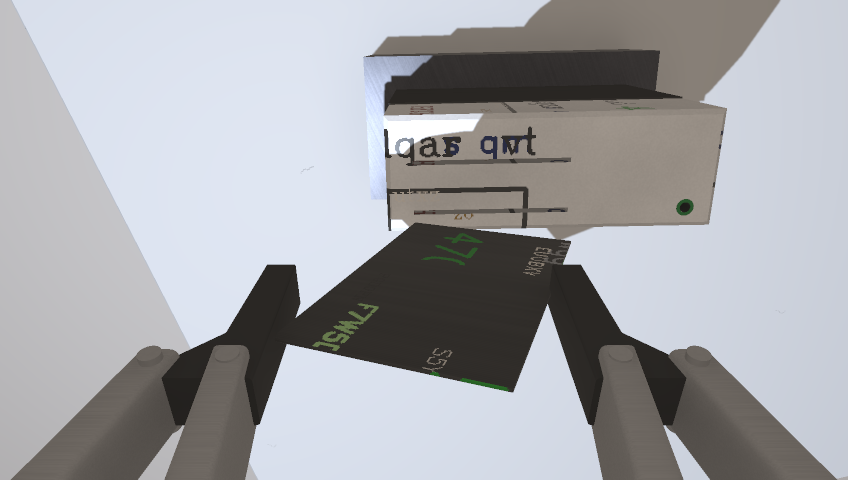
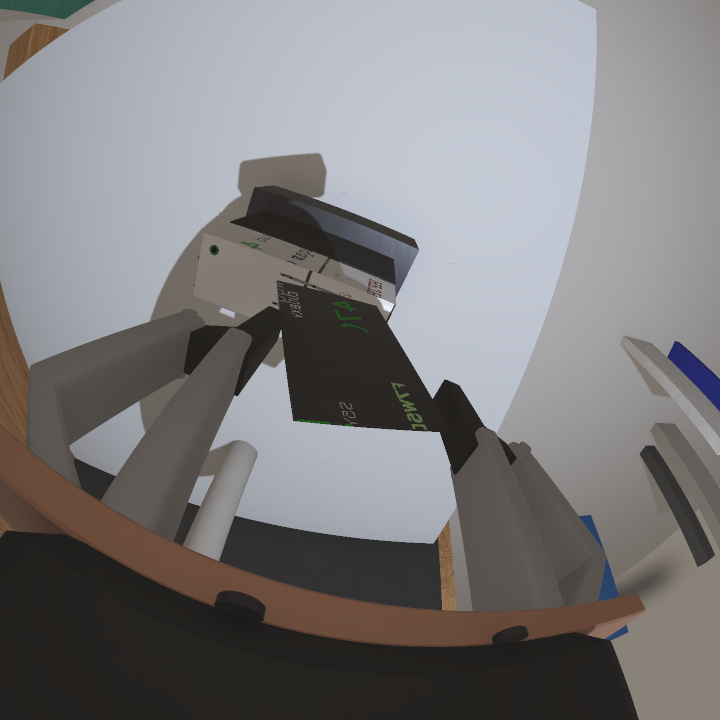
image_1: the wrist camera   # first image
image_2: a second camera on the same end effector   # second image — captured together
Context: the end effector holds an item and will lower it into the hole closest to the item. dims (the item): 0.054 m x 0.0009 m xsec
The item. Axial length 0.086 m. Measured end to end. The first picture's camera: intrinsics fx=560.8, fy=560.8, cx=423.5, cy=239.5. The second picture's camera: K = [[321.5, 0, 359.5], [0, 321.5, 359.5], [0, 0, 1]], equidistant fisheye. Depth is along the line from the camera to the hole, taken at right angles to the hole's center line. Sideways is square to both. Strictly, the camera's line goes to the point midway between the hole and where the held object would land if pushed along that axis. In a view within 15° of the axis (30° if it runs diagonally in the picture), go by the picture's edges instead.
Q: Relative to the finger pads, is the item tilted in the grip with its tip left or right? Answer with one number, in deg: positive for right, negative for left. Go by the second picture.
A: -21

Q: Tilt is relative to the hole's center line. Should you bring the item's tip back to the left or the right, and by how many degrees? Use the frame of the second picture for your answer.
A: The right, 21°

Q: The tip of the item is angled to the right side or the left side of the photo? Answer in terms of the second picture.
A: It is angled to the left side.

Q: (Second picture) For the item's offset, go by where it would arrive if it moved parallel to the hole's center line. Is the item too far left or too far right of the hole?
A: right

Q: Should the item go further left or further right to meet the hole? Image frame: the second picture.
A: left

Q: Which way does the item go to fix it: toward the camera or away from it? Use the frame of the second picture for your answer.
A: Away from the camera, 4.1 mm.

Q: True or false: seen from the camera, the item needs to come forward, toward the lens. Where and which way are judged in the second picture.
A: False
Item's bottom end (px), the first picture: (489, 232)
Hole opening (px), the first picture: (490, 211)
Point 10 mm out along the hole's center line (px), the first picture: (494, 219)
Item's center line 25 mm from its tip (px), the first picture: (468, 258)
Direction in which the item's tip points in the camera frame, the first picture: [0.36, -0.32, 0.88]
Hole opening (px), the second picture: (327, 291)
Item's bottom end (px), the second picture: (329, 293)
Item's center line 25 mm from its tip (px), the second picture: (339, 319)
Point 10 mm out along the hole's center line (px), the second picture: (324, 298)
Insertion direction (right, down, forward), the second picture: [0.08, -0.52, 0.85]
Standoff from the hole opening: 0.0116 m
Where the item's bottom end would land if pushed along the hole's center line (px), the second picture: (332, 286)
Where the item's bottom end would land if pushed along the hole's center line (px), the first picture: (486, 221)

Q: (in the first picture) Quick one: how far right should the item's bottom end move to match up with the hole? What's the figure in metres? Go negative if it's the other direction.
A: 0.0029

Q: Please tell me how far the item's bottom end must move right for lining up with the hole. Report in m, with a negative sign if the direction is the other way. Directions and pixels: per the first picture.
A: 0.0029
